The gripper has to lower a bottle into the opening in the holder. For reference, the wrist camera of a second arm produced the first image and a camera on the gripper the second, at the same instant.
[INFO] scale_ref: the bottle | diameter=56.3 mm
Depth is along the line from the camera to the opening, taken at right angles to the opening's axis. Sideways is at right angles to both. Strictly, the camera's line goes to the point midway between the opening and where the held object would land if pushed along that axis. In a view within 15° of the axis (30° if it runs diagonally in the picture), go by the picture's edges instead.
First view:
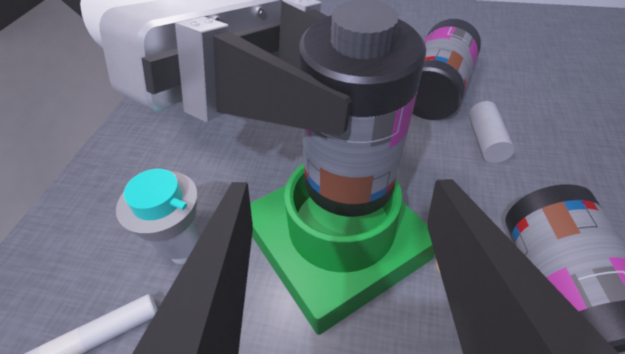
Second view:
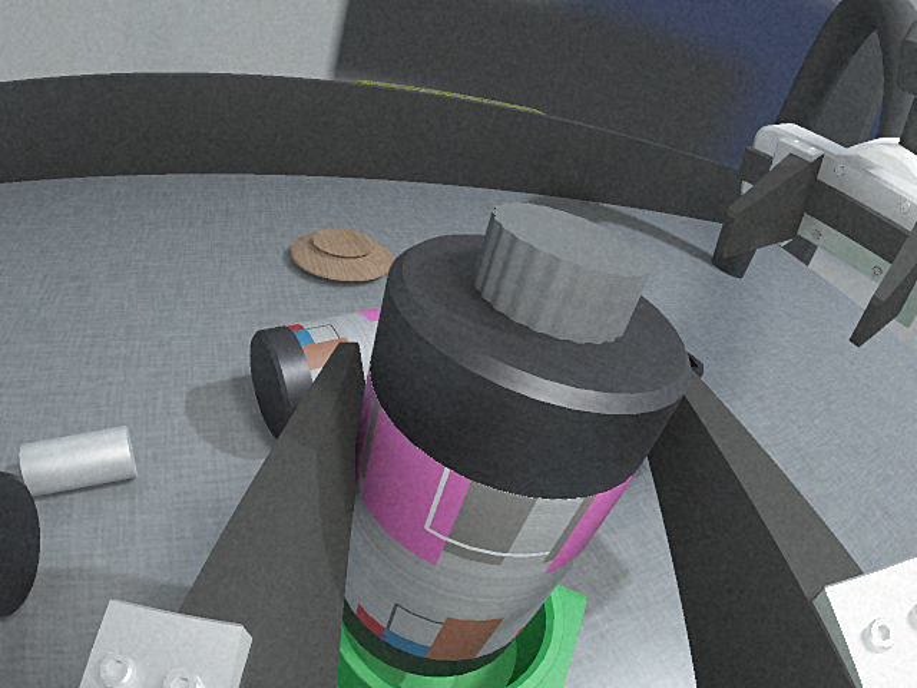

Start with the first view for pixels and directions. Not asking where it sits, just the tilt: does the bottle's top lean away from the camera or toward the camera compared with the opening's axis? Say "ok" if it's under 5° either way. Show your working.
Bottom at (349, 181)
50 mm back along its center line: (354, 122)
If it were straight, that would be at (352, 119)
The difference has a component of 2.5 px toward the camera
At about 1.21 px/mm, that's 2.5 / 1.21 = 2.1 mm
Its top leans asin(2.1 / 50) = 2° that way, so its bottom points away from the camera
Final answer: ok
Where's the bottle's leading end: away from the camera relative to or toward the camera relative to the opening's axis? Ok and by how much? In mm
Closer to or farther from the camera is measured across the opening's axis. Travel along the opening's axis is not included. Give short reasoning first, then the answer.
The first view: bottom at (349, 181), opening at (342, 192)
The second view: bottom at (429, 592), opening at (449, 601)
Let g be the gap along the axis, d the offset away from the first view's camera, and s the offset to the right in the first view
s ≈ 3.9 mm
In the first view it looks 6.8 mm out along the axis: 0.64 g + 0.76 d - 0.01 s = 6.8
In the second view it looks -0.3 mm out along the axis: 0.48 g - 0.7 d + 0.52 s = -0.3
Solving: g = 3.7 mm, d = 5.9 mm
Final answer: away, 5.9 mm
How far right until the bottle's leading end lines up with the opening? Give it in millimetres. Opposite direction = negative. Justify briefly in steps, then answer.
Bottom at (349, 181), opening at (342, 192)
Gap along the axis ≈ 3.7 mm
Pushed straight in, it lands at (349, 185)
Its miss has a component of 6.2 px right
Scale that way ≈ 1.58 px/mm
Offset = 6.2 / 1.58 = 3.9 mm
Final answer: -3.9
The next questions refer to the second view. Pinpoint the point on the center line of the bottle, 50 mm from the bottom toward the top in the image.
(475, 485)
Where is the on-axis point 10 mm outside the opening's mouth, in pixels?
(457, 586)
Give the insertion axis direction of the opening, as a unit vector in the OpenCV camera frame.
[-0.24, 0.81, 0.54]
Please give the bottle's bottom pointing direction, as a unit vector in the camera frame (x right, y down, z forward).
[-0.26, 0.83, 0.50]
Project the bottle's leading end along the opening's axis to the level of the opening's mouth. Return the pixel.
(426, 597)
